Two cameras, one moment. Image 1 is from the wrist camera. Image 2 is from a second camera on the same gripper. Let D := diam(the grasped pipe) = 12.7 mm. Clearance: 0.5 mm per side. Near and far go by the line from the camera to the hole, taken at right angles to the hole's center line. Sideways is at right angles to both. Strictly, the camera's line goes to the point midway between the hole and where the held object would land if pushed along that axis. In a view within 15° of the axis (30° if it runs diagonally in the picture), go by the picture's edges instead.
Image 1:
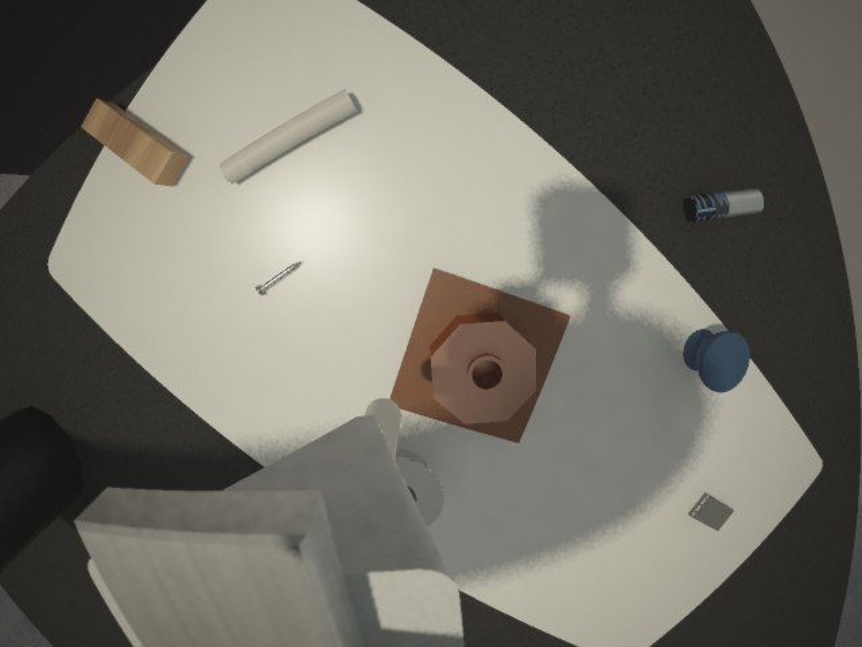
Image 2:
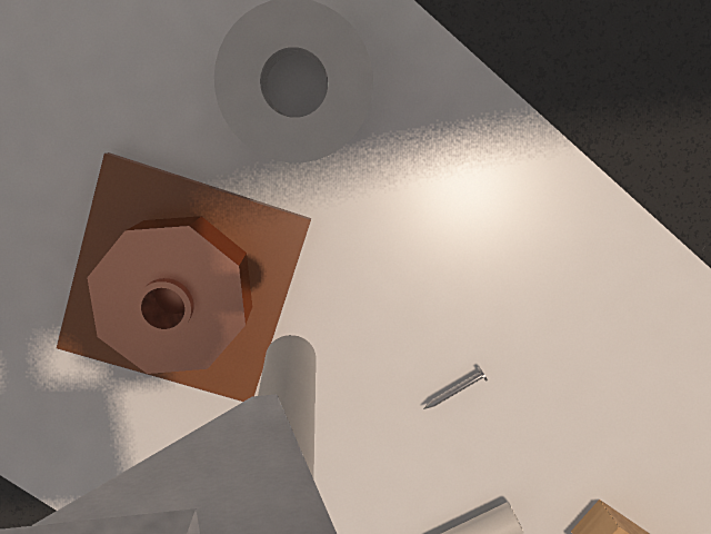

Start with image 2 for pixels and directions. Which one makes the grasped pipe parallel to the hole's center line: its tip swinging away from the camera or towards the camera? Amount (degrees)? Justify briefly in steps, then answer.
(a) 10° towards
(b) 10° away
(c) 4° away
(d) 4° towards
If it were straight, the grasped pipe would be seen about 22° from end-on
It's seen about 26° from end-on
Its tail end leans 26 - 22 = 4° away from the camera, so its tip points towards the camera
=> c
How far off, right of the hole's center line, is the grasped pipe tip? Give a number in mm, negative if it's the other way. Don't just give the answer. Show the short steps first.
Tip at (290, 358), hole at (162, 308)
Gap along the axis ≈ 44.8 mm
Pushed straight in, it lands at (298, 306)
Its miss has a component of 120.2 px right
Scale that way ≈ 3.16 px/mm
Offset = 120.2 / 3.16 = 38.0 mm
=> 38.0
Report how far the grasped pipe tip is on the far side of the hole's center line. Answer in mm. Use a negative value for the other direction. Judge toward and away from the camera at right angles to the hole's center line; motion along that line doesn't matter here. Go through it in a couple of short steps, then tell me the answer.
Image 2: tip at (290, 358), hole at (162, 308)
Image 1: tip at (383, 415), hole at (487, 374)
Let g be the gap along the axis, d the offset away from image 2's camera, and s the offset to the right in image 2
s ≈ 38.0 mm
In image 2 it looks -9.6 mm out along the axis: 0.38 g + 0.9 d - 0.22 s = -9.6
In image 1 it looks -1.5 mm out along the axis: 0.34 g - 0.58 d - 0.74 s = -1.5
Solving: g = 44.1 mm, d = -20.0 mm
=> -20.0
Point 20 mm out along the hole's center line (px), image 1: (493, 389)
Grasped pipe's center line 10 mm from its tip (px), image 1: (380, 424)
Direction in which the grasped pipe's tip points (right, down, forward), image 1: [-0.01, -0.13, 0.99]
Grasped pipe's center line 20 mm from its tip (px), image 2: (286, 397)
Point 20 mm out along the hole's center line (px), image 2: (145, 329)
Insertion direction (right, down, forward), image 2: [-0.05, -0.23, 0.97]
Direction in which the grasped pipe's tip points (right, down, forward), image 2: [-0.05, -0.30, 0.95]
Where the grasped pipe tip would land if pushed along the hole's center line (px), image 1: (391, 375)
